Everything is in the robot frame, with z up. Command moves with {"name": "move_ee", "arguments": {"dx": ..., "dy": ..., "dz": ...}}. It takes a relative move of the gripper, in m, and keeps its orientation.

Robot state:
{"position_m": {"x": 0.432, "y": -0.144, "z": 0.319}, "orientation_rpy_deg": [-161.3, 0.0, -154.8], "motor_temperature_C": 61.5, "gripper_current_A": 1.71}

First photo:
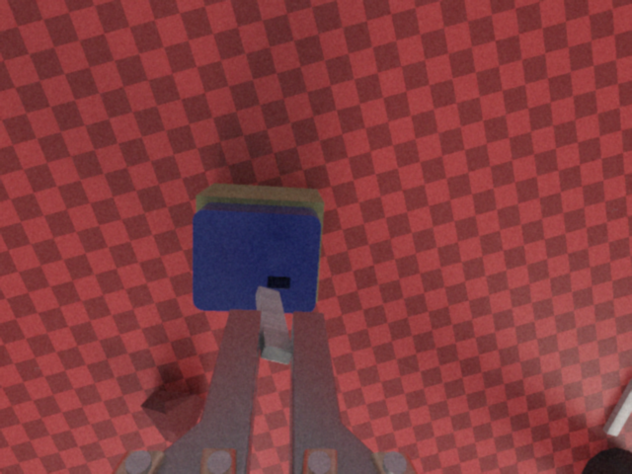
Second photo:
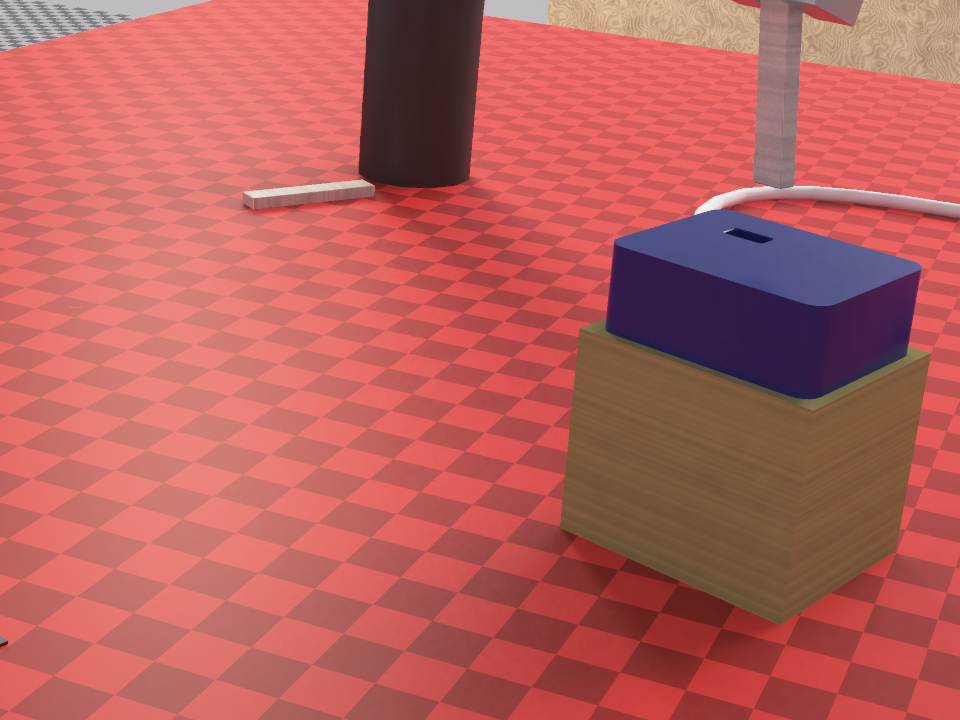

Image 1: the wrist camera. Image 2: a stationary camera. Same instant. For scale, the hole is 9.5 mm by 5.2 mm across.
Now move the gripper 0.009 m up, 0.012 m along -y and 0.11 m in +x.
{"name": "move_ee", "arguments": {"dx": 0.110, "dy": -0.012, "dz": 0.009}}
